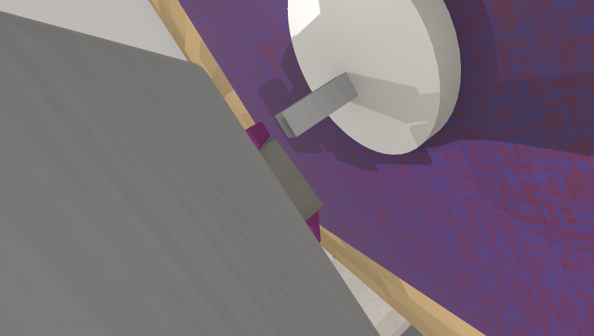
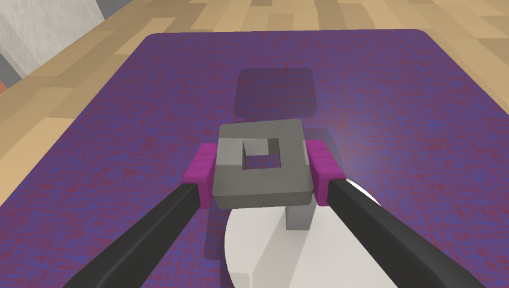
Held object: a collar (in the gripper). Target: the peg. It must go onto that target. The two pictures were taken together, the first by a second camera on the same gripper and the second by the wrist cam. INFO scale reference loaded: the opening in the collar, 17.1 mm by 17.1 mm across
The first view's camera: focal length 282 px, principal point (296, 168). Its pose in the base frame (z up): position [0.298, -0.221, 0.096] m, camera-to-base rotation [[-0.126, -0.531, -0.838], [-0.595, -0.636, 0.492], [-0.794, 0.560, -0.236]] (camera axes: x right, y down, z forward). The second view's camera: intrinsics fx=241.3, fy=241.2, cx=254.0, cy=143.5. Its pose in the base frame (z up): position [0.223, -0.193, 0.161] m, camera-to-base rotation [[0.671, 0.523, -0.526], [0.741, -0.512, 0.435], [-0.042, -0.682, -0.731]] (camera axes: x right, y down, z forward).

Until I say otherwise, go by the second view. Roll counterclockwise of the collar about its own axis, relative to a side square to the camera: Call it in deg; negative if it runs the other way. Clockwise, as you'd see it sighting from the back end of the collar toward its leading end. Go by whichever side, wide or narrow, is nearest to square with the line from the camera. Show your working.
Across its leading end, its midline runs from (221, 171) to (305, 166)
Square to the camera, that would run from (221, 173) to (304, 163)
So it's rolled about 4° clockwise
So: -4
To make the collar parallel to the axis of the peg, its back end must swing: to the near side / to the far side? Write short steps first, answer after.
Leading end at (263, 168)
10 mm back along its center line: (261, 156)
If it were straight, that would be at (262, 155)
The difference has a component of 0.9 px to the near side
At about 1.66 px/mm, that's 0.9 / 1.66 = 0.5 mm
Its back end leans asin(0.5 / 10) = 3° that way, so its leading end points to the far side
So: Far side
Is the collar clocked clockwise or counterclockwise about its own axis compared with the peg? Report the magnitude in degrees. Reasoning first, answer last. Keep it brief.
Across its leading end, its midline runs from (221, 171) to (305, 166)
Matched to the peg, that would run from (222, 169) to (305, 167)
So it's rolled about 2° counterclockwise
So: Counterclockwise, 2°
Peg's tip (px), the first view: (285, 126)
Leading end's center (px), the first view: (287, 172)
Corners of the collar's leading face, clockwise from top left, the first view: (256, 144), (275, 137), (324, 206), (296, 197)
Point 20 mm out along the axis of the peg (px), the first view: (254, 146)
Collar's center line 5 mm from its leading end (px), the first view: (280, 177)
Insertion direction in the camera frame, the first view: [0.79, -0.56, 0.24]
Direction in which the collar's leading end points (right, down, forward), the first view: [0.75, -0.61, 0.27]
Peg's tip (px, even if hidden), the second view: (303, 182)
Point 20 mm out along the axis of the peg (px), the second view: (308, 158)
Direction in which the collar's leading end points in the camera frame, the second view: [0.10, 0.64, 0.76]
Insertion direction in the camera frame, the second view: [0.04, 0.68, 0.73]
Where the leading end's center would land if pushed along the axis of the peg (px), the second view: (263, 182)
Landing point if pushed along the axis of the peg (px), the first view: (305, 159)
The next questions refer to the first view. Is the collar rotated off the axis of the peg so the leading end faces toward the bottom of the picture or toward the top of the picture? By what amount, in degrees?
Up, 4°
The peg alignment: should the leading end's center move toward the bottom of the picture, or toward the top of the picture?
Up
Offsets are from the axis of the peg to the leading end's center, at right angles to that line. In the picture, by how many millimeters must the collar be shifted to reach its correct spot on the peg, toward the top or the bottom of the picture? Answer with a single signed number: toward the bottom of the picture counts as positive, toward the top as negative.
-21.2 mm
